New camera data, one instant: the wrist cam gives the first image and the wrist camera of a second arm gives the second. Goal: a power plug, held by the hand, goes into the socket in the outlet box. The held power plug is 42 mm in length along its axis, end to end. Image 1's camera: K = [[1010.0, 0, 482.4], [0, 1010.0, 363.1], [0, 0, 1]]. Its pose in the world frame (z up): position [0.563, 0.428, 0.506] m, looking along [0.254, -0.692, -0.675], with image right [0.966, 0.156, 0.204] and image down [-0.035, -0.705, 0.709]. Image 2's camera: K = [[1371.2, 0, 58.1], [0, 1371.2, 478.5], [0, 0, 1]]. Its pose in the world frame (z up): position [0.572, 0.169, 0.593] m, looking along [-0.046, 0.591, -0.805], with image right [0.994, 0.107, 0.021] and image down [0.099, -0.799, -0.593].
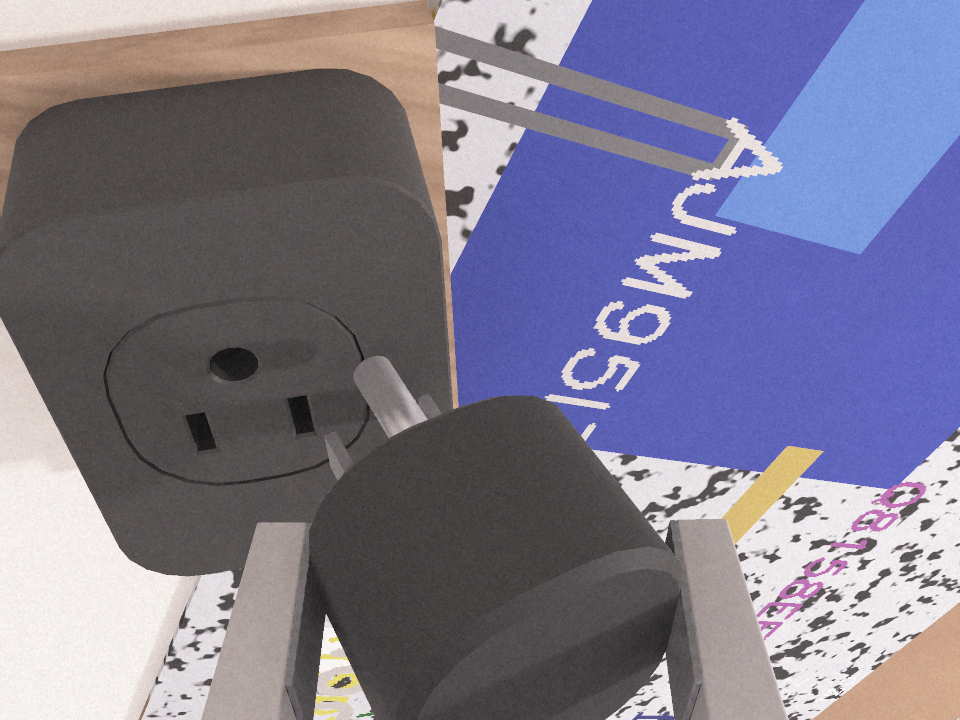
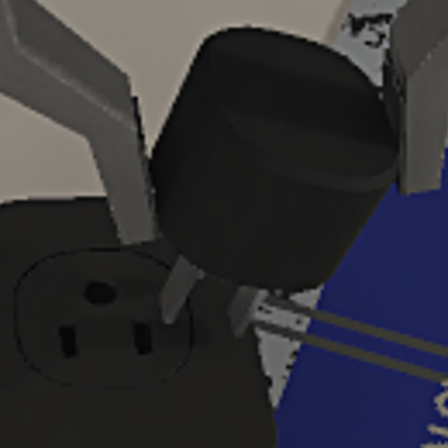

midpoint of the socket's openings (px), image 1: x=243, y=399
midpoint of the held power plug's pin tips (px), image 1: x=374, y=401
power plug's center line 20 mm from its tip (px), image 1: x=447, y=519
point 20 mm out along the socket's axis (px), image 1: x=251, y=531
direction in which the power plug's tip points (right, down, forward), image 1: [-0.47, -0.63, 0.62]
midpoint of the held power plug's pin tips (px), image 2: x=195, y=295
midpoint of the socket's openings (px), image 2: x=103, y=316
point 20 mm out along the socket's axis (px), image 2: x=109, y=231
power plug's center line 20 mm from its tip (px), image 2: x=242, y=210
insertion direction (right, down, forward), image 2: [-0.02, 0.59, 0.81]
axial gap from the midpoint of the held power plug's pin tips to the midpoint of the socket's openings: 4 mm
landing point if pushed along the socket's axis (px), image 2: x=193, y=312
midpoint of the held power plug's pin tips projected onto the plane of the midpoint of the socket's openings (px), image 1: x=370, y=377
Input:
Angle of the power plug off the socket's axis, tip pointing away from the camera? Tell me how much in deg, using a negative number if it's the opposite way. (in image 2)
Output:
-3
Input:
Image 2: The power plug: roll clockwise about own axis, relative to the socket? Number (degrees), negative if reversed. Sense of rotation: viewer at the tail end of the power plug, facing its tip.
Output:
+1
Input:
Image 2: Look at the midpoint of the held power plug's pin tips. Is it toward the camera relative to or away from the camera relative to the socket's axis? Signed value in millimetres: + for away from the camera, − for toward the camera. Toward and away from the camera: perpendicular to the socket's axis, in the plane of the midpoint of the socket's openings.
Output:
+3
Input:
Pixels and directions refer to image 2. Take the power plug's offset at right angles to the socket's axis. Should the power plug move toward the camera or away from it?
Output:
toward
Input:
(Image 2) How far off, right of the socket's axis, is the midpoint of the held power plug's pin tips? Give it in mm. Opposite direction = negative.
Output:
+15
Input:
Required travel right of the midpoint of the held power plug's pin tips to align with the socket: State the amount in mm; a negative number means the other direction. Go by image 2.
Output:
-15
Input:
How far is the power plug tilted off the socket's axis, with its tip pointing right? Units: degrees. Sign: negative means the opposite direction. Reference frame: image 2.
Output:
-16
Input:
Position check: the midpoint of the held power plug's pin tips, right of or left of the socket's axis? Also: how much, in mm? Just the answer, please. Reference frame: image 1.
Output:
right, 16 mm
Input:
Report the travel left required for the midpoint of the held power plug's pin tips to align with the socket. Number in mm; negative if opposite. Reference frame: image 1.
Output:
+16
